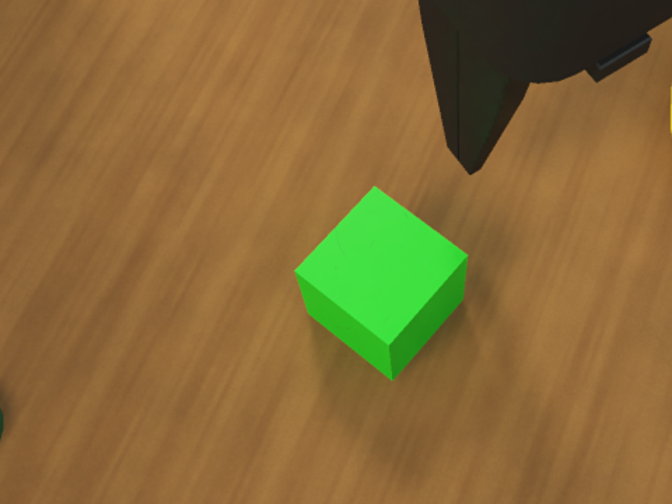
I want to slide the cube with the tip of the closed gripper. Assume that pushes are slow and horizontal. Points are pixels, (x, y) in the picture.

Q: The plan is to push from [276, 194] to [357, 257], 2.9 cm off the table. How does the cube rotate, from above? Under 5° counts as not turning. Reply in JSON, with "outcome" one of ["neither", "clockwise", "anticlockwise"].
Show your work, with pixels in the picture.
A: In the picture, it goes mostly right.
The center of mass is at [383, 286]. Projected to the push's height, it's at [382, 276].
The push's line passes through the center of mass.
Pushing right, through the center of mass, slides it with almost no turn.
Answer: {"outcome": "neither"}
